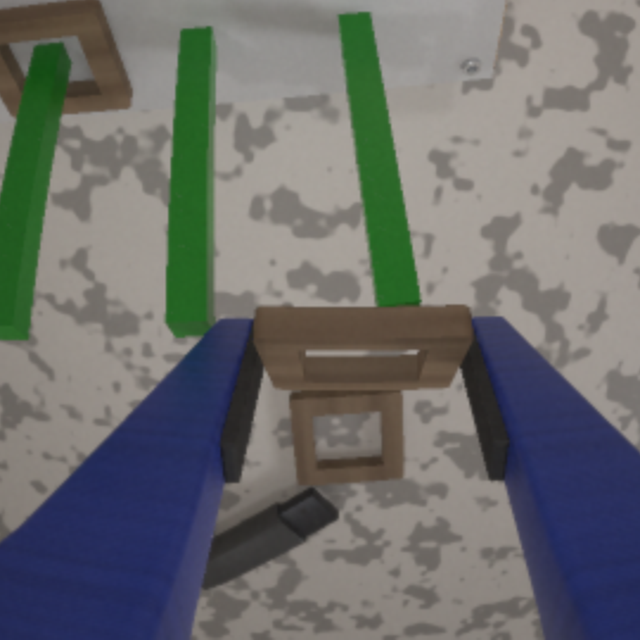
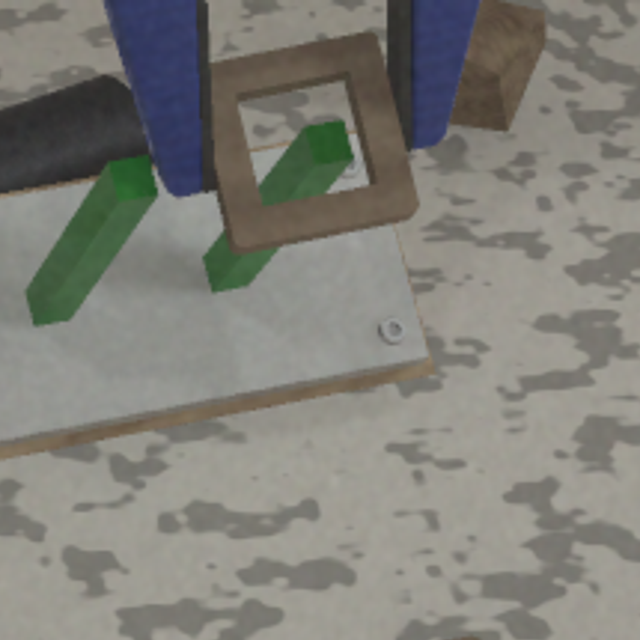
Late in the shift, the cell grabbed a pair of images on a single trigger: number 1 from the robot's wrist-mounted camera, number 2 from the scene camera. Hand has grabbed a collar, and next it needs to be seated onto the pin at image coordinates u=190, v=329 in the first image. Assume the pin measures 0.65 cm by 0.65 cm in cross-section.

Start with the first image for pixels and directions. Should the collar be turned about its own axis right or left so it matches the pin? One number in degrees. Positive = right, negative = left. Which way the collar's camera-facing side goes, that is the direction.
-1
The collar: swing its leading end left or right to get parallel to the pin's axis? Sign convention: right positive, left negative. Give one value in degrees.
-6
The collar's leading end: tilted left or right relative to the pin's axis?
right
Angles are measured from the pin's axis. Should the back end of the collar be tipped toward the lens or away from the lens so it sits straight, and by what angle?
Toward the lens, 2°
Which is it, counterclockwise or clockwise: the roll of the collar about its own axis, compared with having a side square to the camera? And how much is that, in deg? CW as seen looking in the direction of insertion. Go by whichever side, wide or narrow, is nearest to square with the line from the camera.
1 degree clockwise
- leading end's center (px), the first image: (362, 339)
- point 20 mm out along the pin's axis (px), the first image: (192, 456)
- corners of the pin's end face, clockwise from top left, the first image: (165, 322), (207, 320), (215, 335), (175, 337)
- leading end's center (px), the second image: (300, 148)
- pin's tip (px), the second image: (133, 178)
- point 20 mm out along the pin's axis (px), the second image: (165, 130)
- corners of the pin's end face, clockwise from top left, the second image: (108, 162), (148, 154), (159, 194), (118, 202)
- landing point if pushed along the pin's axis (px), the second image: (294, 155)
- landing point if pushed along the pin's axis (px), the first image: (359, 318)
